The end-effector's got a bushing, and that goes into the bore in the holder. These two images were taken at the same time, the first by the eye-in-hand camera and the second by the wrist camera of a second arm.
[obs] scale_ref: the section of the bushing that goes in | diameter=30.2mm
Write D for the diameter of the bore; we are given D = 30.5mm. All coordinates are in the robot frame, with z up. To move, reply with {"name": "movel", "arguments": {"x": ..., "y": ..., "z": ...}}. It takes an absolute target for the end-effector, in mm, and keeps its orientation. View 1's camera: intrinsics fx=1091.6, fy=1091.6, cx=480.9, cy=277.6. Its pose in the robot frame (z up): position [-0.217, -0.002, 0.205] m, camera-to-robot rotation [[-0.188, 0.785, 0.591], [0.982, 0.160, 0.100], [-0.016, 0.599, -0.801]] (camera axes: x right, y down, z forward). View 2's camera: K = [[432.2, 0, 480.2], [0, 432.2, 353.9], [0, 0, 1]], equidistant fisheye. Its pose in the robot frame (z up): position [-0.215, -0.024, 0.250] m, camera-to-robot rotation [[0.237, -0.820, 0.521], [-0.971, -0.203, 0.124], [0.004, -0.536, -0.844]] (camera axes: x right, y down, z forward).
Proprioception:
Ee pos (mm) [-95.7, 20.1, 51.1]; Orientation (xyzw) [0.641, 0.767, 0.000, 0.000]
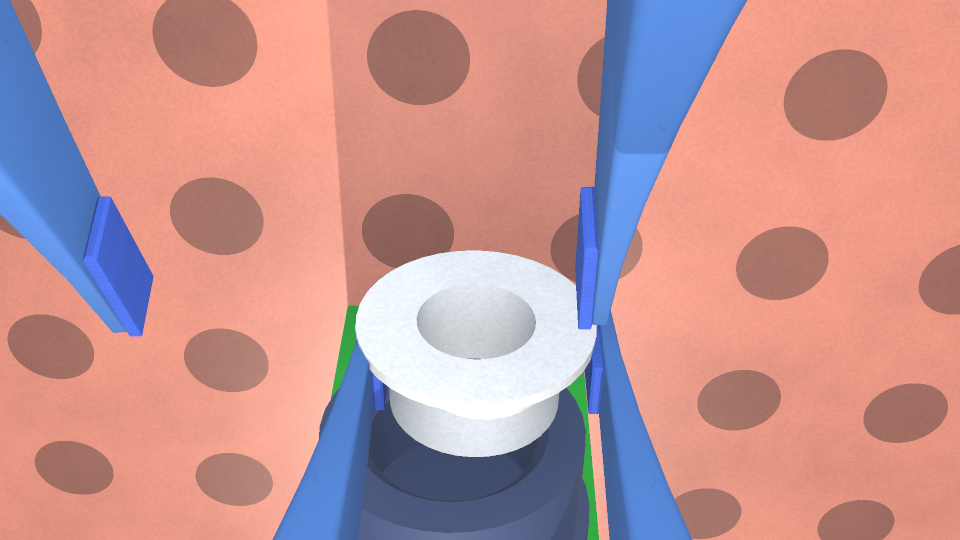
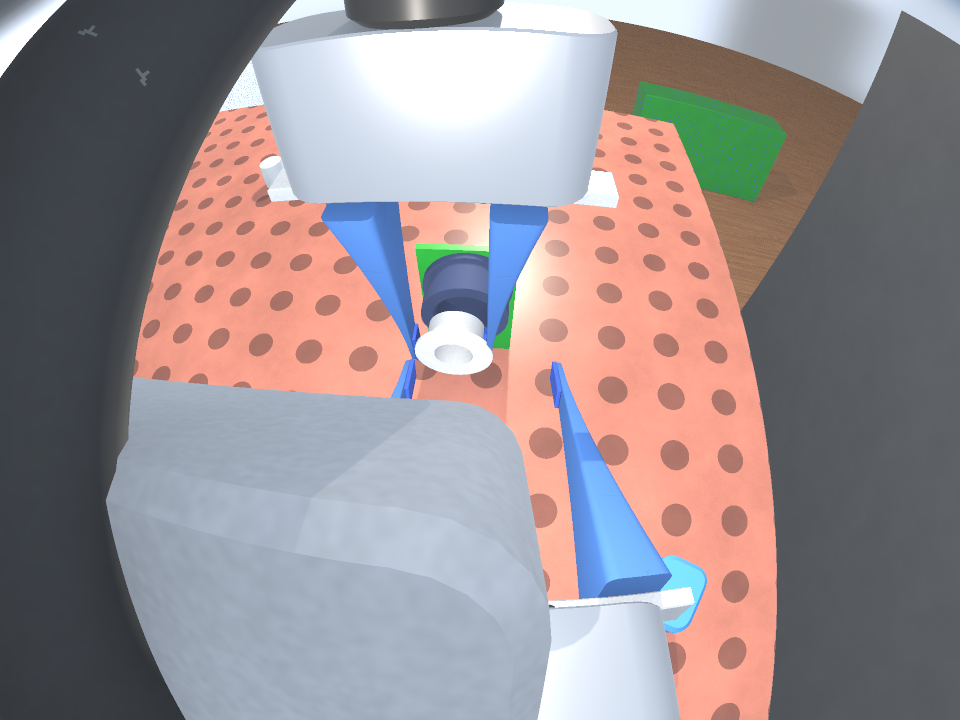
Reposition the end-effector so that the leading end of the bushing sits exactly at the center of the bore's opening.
{"name": "movel", "arguments": {"x": -90.2, "y": 17.3, "z": 54.5}}
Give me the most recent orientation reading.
[0.641, 0.767, 0.000, 0.000]
